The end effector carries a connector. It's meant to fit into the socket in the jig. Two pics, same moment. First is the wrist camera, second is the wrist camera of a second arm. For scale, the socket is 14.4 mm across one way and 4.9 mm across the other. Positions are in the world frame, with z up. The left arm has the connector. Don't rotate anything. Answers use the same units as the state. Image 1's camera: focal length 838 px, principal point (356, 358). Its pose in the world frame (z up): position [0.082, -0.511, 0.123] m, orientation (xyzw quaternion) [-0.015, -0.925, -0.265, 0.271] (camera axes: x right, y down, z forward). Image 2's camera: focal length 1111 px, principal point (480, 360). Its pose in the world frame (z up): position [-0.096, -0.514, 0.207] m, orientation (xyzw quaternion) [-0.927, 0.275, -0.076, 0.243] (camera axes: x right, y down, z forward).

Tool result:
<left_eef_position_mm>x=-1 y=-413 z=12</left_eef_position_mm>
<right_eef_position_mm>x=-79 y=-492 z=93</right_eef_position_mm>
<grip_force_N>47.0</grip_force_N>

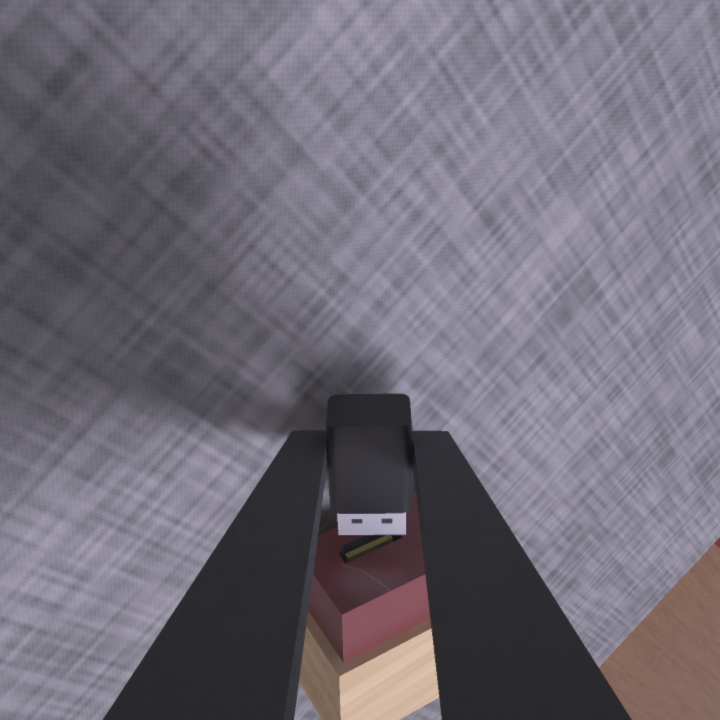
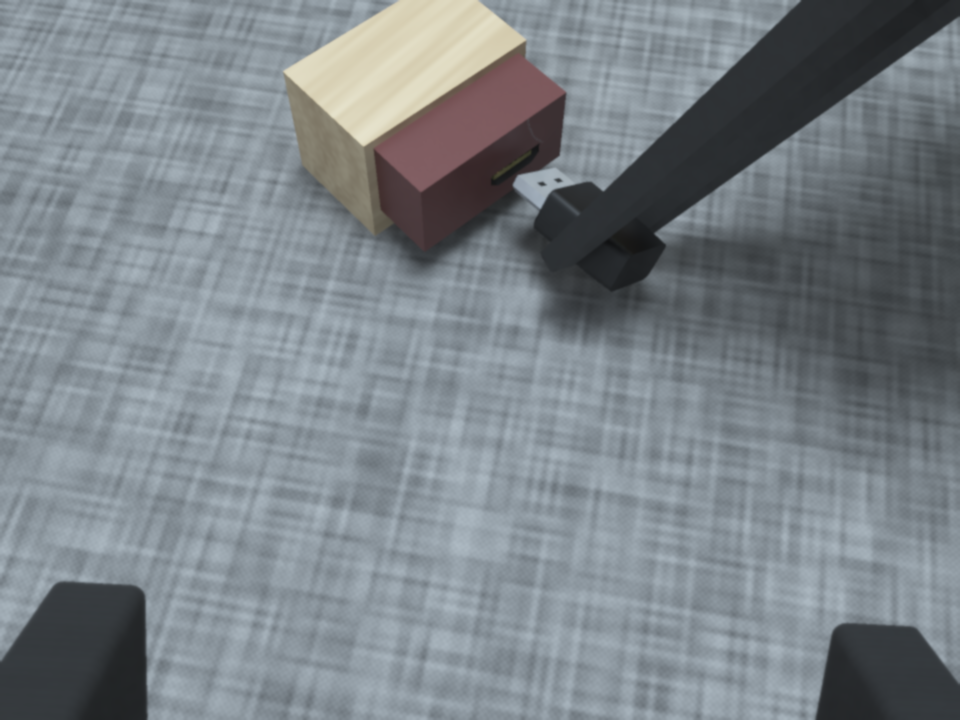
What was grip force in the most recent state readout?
47.0 N
